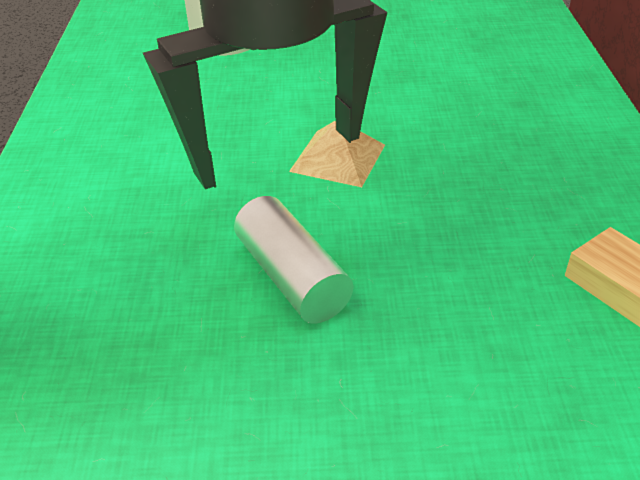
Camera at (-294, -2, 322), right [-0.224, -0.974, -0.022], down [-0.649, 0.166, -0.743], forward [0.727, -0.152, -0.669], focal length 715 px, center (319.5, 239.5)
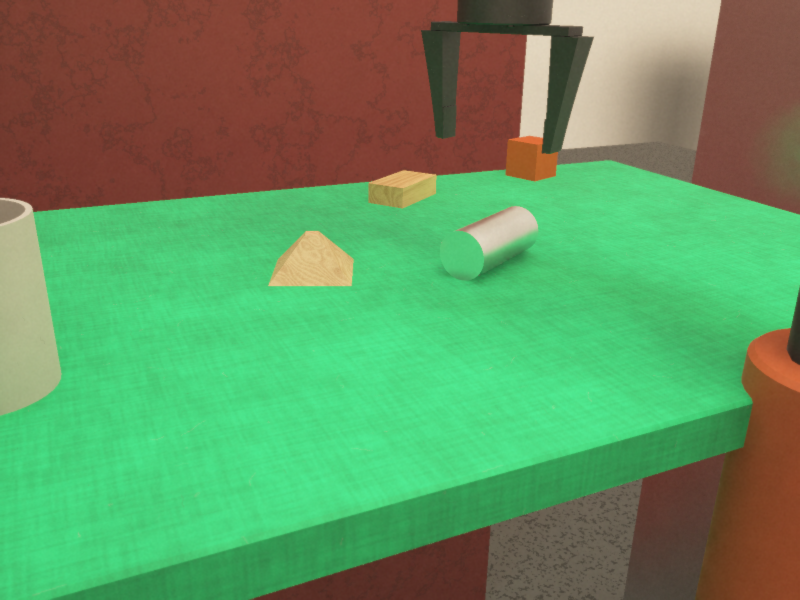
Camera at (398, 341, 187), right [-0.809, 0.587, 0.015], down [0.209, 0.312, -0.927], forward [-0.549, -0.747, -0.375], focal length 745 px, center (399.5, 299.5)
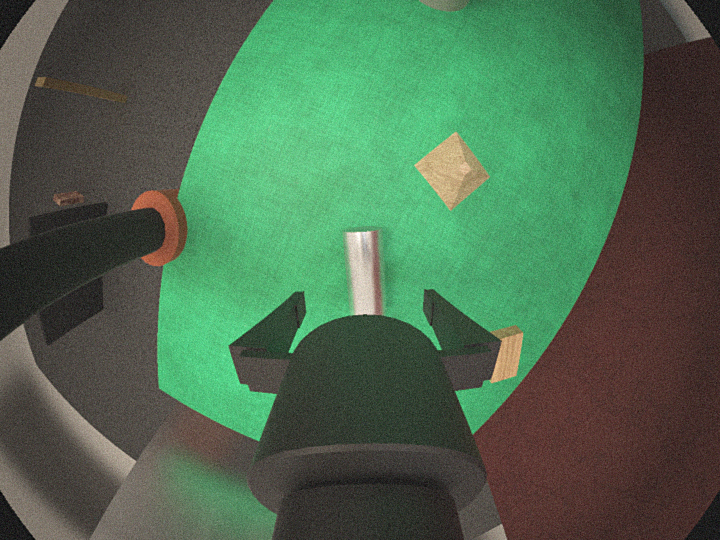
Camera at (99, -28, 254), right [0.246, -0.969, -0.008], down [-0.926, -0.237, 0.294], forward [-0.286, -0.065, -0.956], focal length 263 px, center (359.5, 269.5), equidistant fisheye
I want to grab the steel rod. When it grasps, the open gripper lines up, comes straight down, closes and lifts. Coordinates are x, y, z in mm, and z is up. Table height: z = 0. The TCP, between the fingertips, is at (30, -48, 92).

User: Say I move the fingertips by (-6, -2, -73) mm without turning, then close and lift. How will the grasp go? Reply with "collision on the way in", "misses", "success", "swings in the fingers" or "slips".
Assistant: success

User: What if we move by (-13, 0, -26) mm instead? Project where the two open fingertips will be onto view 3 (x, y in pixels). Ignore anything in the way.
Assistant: (309, 303) and (411, 301)

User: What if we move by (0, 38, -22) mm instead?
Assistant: (265, 278) and (369, 277)
